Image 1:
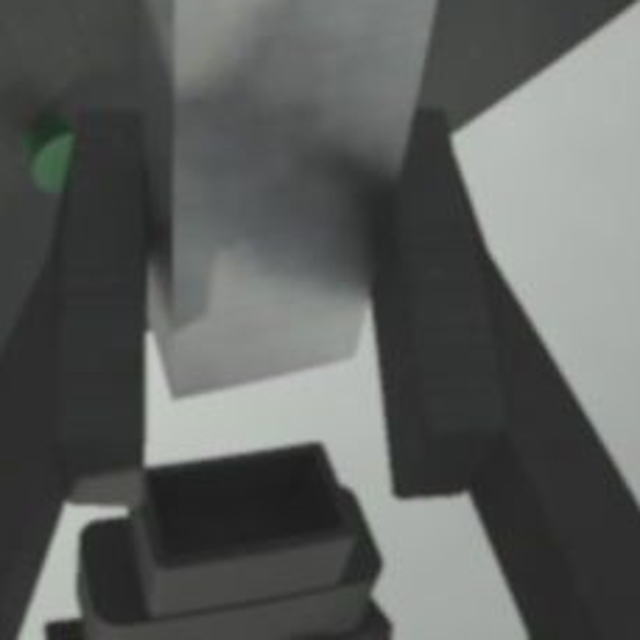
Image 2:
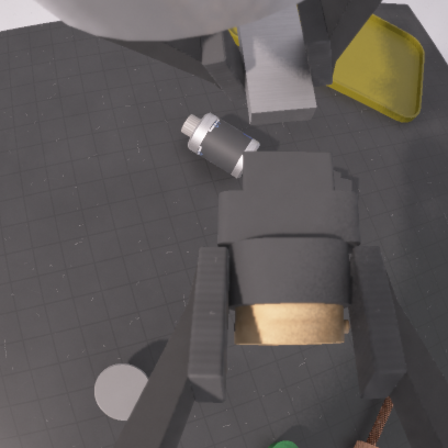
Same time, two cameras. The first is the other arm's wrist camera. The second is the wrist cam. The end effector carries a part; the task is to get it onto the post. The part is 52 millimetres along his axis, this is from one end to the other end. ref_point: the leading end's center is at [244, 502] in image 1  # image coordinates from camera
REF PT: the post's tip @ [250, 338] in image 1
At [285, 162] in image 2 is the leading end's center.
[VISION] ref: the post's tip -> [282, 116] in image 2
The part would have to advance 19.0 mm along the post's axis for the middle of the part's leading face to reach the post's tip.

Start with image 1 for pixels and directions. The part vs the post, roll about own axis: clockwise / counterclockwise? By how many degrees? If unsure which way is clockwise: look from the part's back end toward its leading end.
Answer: counterclockwise, 1°
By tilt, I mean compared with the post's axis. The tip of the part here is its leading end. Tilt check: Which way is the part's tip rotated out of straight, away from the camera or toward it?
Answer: The tip is rotated 11° away from the camera.
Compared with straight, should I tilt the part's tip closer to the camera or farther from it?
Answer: Closer to the camera.
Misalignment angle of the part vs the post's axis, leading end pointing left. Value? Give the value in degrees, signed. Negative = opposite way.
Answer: -3
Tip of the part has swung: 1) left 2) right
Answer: 2
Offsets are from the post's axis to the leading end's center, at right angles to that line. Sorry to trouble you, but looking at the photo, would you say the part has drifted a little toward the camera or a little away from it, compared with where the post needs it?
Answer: toward
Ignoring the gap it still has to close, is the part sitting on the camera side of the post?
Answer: Yes
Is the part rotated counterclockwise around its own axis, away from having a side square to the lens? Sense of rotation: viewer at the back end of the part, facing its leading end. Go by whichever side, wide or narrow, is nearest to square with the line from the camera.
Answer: no
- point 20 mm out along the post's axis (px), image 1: [241, 417]
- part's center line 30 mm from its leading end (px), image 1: [216, 615]
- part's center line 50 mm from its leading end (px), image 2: [289, 335]
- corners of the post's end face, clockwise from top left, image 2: [251, 113], [316, 107], [311, 119], [250, 125]
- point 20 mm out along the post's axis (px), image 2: [291, 174]
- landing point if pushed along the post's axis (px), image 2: [277, 103]
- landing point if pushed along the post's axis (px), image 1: [254, 435]
